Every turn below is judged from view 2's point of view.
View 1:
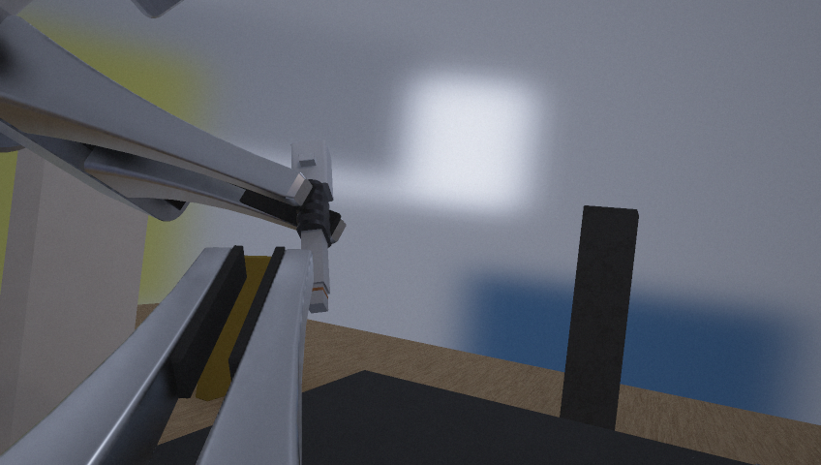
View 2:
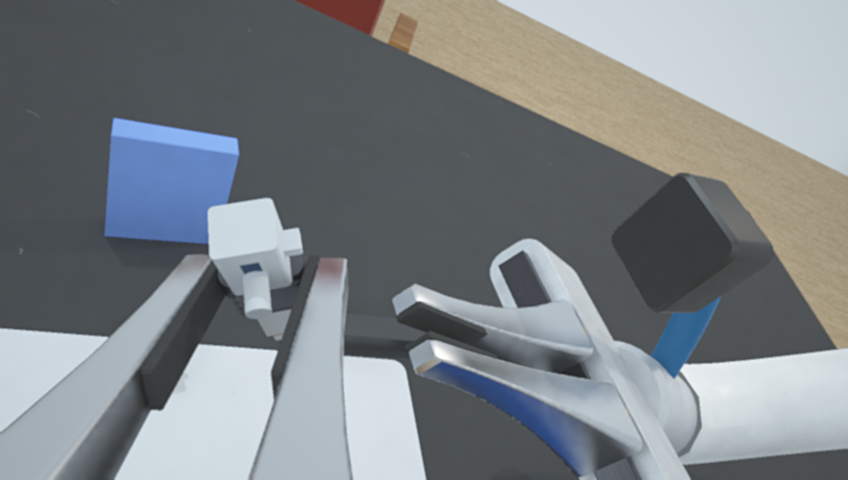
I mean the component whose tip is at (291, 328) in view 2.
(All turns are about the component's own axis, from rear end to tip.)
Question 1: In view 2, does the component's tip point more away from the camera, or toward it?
away
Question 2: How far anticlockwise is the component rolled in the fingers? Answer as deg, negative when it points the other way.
13
